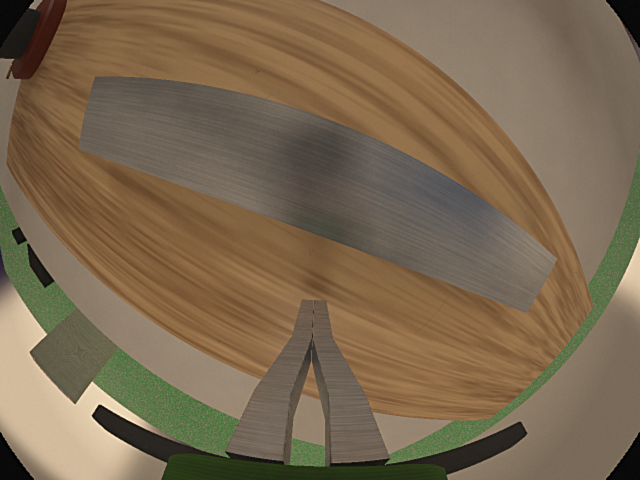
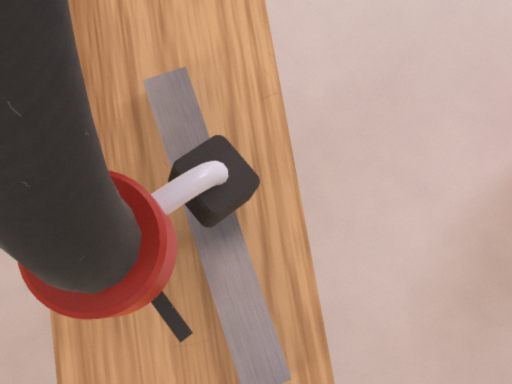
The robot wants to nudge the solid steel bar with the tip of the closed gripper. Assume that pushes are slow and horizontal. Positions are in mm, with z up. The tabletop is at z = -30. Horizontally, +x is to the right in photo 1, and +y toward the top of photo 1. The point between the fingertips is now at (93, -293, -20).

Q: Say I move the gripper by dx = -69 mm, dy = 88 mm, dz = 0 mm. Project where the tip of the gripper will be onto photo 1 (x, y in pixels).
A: (150, 121)

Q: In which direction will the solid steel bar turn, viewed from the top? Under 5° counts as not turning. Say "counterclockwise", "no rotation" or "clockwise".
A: clockwise

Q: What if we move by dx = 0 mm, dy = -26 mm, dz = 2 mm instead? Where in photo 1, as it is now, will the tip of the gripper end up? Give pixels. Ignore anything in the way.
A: (314, 354)
